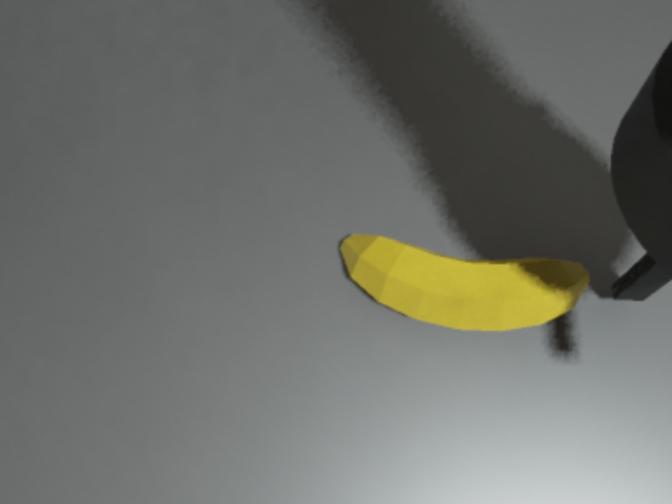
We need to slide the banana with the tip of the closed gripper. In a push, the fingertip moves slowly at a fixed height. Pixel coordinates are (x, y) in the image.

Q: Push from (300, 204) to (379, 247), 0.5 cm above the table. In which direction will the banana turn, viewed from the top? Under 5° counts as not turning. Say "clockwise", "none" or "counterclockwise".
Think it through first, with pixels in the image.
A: In the image, it goes mostly right.
The center of mass is at (462, 284). Projected to the push's height, it's at (460, 290).
The push's line passes through the center of mass.
Pushing right, through the center of mass, slides it with almost no turn.
Answer: none
